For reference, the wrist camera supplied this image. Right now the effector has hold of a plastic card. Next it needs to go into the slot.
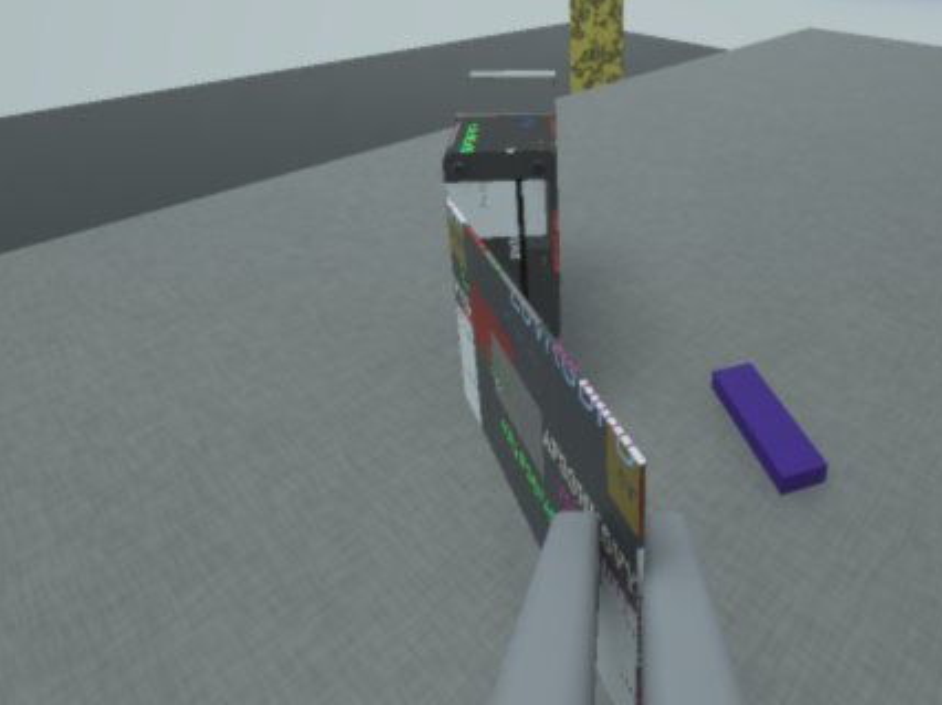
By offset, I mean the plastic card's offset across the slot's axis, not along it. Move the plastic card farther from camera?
Yes
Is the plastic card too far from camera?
No
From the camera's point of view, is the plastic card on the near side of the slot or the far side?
The near side.
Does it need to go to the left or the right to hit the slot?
right
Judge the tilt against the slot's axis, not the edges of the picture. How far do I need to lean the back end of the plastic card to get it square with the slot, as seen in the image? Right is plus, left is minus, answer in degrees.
-22°
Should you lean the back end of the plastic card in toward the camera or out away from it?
away
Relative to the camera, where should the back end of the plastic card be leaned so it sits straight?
Away from the camera
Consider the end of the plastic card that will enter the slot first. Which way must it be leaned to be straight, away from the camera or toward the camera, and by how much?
Toward the camera, 5°
